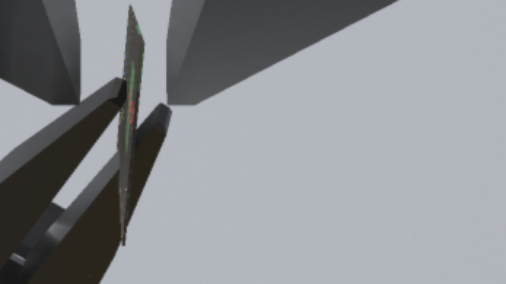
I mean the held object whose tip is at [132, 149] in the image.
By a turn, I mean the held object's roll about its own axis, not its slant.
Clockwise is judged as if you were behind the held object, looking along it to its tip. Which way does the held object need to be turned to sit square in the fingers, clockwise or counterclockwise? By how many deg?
Counterclockwise, 27.5°
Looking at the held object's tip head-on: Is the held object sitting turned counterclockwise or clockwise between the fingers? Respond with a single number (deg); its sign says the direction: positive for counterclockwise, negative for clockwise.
27.5
